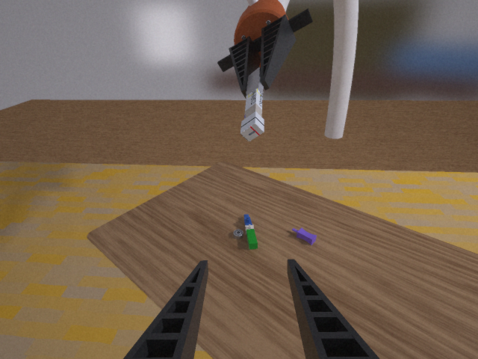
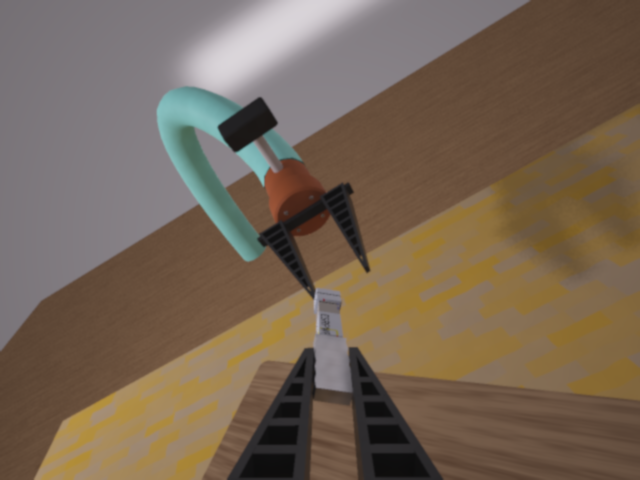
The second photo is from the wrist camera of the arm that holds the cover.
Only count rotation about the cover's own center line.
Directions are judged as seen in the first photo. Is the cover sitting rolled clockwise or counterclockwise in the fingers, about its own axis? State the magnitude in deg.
11.2° counterclockwise

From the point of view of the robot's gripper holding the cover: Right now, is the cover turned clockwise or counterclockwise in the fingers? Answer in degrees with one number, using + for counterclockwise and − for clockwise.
-11.2

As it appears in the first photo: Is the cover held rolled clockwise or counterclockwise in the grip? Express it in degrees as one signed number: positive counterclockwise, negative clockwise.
11.2

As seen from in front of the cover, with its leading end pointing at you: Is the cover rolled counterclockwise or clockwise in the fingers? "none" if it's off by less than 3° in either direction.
Counterclockwise
